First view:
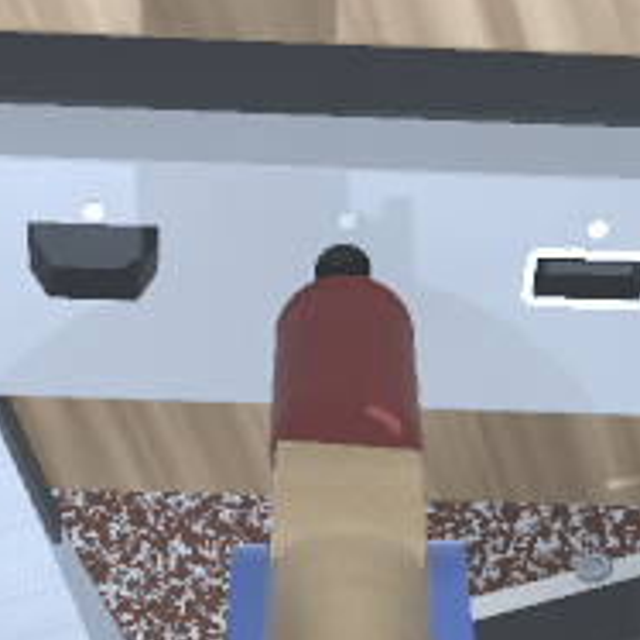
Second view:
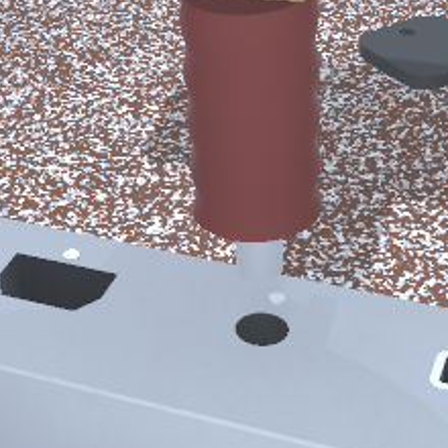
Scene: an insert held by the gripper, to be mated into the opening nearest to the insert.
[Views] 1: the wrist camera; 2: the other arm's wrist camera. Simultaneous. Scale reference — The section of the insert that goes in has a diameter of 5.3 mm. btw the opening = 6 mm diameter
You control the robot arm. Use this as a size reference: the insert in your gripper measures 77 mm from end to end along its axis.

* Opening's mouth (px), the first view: (342, 270)
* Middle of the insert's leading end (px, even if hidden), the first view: (343, 303)
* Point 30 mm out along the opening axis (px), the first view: (364, 401)
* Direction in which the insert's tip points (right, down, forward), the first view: [0.04, -0.55, 0.84]
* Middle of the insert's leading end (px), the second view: (260, 269)
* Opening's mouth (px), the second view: (261, 329)
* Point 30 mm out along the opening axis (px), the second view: (269, 101)
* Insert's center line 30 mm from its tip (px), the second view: (249, 24)
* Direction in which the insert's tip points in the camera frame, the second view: [0.10, 0.83, 0.55]
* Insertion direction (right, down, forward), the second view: [0.04, 0.82, 0.57]
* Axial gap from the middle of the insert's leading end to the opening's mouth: 8.4 mm
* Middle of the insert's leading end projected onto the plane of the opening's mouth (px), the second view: (258, 327)
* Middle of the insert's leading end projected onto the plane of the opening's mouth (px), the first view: (338, 269)

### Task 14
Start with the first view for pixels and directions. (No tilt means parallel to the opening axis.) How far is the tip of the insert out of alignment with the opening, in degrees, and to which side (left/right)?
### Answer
4 degrees, right
